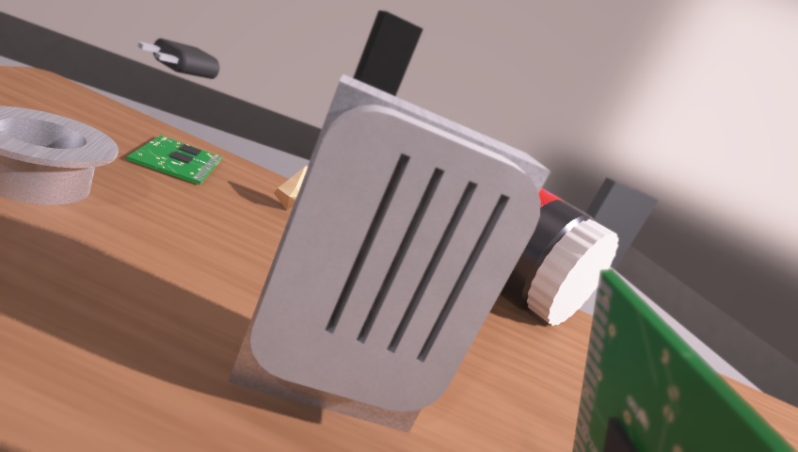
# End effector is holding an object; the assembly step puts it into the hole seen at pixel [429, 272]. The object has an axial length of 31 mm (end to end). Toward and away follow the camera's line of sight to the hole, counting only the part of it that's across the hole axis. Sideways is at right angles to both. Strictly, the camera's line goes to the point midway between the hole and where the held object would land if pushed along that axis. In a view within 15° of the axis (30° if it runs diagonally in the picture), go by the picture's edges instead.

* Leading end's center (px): (585, 395)
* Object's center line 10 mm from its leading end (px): (616, 449)
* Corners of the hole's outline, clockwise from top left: (469, 180), (478, 184), (394, 353), (385, 351)
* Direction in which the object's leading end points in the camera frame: [-0.05, -0.36, 0.93]
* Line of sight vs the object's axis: 46°
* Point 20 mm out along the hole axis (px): (443, 327)
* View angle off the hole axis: 28°
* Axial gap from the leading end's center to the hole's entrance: 33.9 mm
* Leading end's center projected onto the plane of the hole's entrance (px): (518, 285)
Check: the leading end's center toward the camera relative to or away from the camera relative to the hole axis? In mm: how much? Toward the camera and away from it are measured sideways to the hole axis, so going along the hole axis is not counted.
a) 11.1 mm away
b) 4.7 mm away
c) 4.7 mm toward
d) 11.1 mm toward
a
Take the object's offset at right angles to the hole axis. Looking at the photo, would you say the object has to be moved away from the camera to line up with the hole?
No
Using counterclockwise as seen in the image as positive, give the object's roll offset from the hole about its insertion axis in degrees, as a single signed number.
24
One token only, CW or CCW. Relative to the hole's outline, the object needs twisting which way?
CW
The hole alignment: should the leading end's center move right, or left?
Left
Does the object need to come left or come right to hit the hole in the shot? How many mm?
Left, 15.9 mm
